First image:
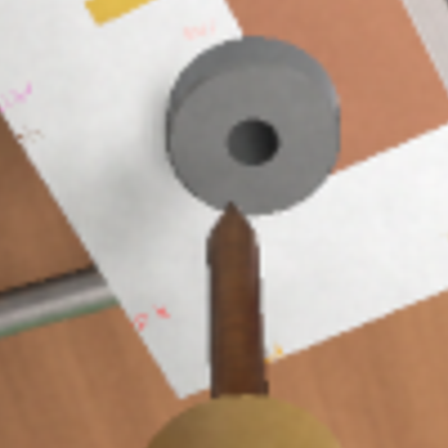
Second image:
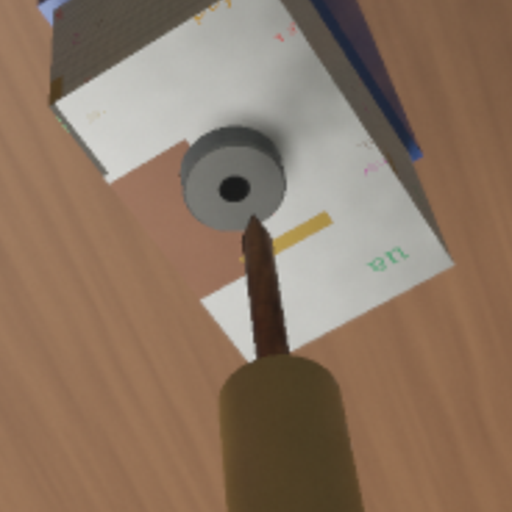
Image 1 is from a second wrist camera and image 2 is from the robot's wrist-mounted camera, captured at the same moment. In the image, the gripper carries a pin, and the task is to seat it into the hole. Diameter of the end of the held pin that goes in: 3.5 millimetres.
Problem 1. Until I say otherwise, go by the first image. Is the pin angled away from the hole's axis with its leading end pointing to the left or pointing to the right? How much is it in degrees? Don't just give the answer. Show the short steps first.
Leading end at (230, 205)
20 mm back along its center line: (237, 354)
If it were straight, that would be at (228, 361)
The difference has a component of 8.7 px to the right
At about 16.13 px/mm, that's 8.7 / 16.13 = 0.5 mm
Its back end leans asin(0.5 / 20) = 1° that way, so its leading end points to the left
Final answer: 1° left
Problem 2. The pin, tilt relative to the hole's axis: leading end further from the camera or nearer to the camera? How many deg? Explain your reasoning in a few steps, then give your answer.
If it were straight, the pin would be seen about 29° from end-on
It's seen about 27° from end-on
Its back end leans 29 - 27 = 2° nearer to the camera, so its leading end points further from the camera
Final answer: 2° further
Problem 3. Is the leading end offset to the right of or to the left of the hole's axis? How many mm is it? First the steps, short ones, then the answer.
Leading end at (230, 205), hole at (252, 142)
Gap along the axis ≈ 8.0 mm
Pushed straight in, it lands at (231, 151)
Its miss has a component of 21.3 px to the left
Scale that way ≈ 13.75 px/mm
Offset = 21.3 / 13.75 = 1.5 mm
Final answer: 1.5 mm left
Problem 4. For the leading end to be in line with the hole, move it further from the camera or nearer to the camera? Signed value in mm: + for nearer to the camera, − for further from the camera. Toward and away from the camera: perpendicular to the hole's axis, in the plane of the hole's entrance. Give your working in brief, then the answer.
The first image: leading end at (230, 205), hole at (252, 142)
The second image: leading end at (253, 215), hole at (234, 189)
Let g be the gap along the axis, d the offset away from the first image's camera, and s the offset to the right in the first image
s ≈ -1.5 mm
In the first image it looks 4.3 mm out along the axis: 0.46 g + 0.89 d + 0.01 s = 4.3
In the second image it looks 3.5 mm out along the axis: 0.5 g - 0.86 d - 0.06 s = 3.5
Solving: g = 8.0 mm, d = 0.7 mm
Final answer: 0.7
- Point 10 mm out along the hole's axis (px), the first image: (253, 209)
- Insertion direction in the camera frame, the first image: [0.08, -0.54, 0.83]
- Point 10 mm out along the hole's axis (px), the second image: (242, 231)
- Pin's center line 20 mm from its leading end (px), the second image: (267, 316)
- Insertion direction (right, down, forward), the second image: [-0.01, -0.53, 0.85]
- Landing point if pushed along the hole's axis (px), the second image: (246, 182)
